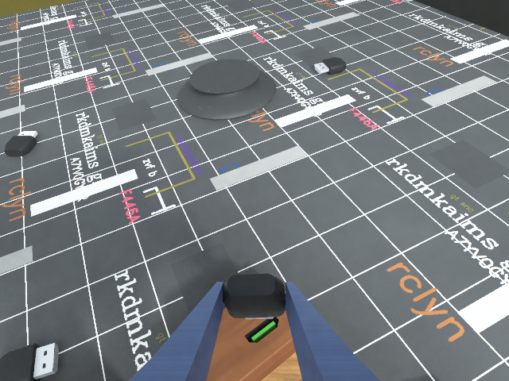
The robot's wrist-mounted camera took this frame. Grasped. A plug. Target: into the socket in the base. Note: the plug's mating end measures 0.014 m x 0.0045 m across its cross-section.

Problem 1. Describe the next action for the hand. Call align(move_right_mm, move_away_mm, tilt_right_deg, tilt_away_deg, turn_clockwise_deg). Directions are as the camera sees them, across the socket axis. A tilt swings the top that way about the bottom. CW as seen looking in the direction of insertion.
align(0.6, 0.5, 3, 8, -37)
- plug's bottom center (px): [259, 313]
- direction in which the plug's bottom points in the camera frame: [0.11, 0.59, 0.80]
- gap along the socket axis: 1.54 cm
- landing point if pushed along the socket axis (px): [262, 331]
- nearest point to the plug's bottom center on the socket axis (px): [260, 311]
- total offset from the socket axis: 0.08 cm
